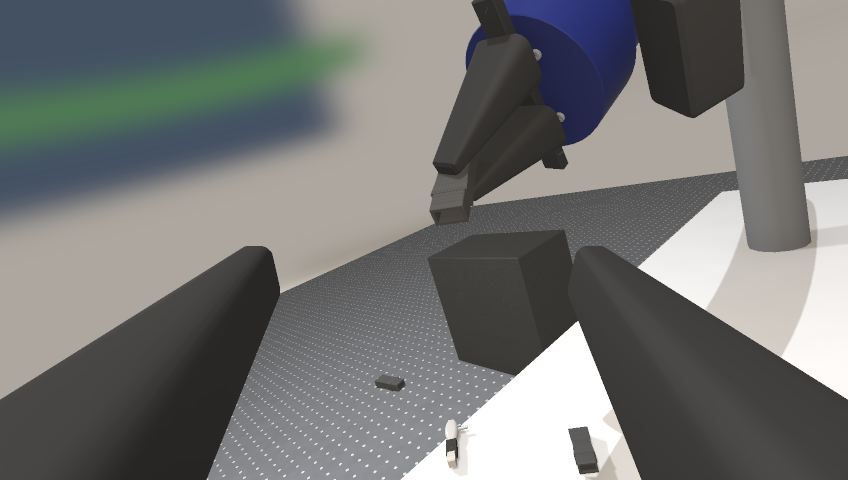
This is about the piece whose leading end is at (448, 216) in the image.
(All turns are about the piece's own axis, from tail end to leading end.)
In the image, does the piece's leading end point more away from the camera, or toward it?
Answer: Toward

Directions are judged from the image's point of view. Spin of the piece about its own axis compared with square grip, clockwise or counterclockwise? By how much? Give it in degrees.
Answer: 10 deg clockwise

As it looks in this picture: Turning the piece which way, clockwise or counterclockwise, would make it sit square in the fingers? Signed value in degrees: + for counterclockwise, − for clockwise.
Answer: 10
